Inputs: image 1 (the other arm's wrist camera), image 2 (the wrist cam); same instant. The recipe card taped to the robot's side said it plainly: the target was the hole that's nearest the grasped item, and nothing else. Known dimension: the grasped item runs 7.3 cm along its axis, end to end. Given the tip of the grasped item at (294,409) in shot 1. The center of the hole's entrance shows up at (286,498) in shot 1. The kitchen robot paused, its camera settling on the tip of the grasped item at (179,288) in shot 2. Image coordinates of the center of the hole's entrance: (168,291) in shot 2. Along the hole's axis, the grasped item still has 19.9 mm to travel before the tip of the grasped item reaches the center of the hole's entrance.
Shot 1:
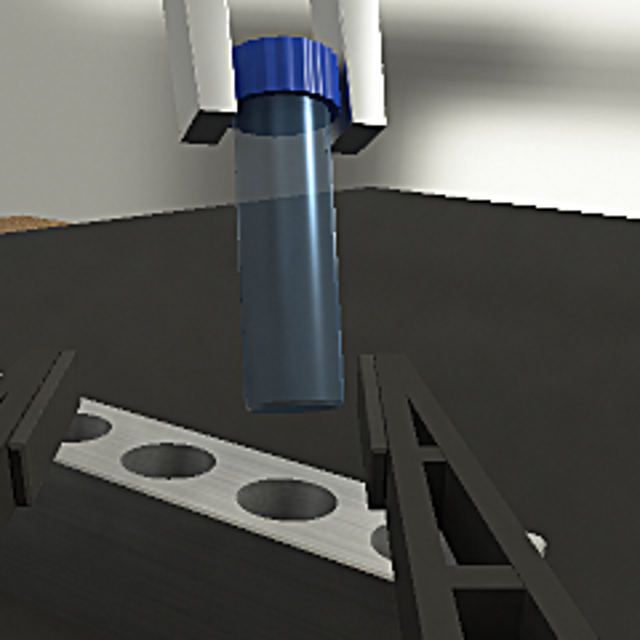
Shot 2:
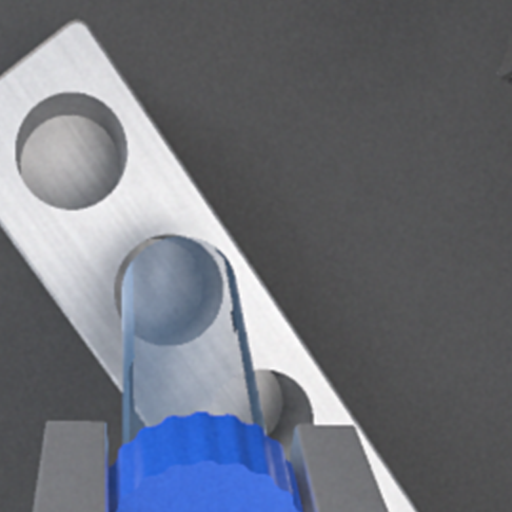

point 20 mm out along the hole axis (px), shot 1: (293,408)
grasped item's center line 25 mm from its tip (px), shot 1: (289,288)
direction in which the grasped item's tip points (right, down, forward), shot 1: [0.05, 0.99, -0.13]
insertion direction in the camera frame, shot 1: [-0.07, 0.96, 0.28]
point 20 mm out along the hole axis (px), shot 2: (179,293)
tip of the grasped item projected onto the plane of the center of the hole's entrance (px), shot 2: (168,286)
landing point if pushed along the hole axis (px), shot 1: (288,500)
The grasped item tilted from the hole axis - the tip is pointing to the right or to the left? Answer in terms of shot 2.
right
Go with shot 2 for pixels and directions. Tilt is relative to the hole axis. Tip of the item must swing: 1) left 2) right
1
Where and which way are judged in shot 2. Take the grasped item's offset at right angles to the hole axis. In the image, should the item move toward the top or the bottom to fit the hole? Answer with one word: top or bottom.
bottom
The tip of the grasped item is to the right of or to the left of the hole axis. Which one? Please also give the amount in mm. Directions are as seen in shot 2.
0.1 mm left
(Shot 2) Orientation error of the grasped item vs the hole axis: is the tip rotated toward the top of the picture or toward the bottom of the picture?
up
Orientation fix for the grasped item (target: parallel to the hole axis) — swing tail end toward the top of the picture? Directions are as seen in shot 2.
yes
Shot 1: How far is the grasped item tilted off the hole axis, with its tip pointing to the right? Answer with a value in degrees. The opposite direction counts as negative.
7
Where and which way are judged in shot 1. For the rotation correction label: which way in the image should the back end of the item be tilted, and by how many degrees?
Right, 7°
